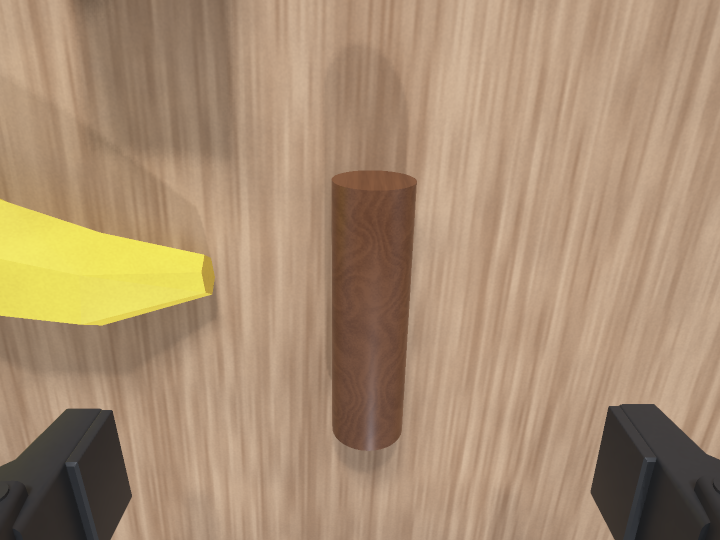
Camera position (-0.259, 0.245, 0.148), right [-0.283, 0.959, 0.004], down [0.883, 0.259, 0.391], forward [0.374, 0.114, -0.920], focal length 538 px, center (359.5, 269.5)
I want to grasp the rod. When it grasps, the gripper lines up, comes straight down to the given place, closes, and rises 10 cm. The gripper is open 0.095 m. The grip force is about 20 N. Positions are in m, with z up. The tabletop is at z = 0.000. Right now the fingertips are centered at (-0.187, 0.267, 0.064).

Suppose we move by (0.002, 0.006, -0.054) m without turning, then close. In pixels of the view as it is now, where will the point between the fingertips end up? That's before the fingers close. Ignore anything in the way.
(378, 334)

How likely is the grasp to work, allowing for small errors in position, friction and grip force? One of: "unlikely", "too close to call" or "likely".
likely

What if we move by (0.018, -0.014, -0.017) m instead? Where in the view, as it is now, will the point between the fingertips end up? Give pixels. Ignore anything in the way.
(281, 445)

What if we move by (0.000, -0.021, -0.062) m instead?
(292, 292)

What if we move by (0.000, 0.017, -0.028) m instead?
(425, 388)
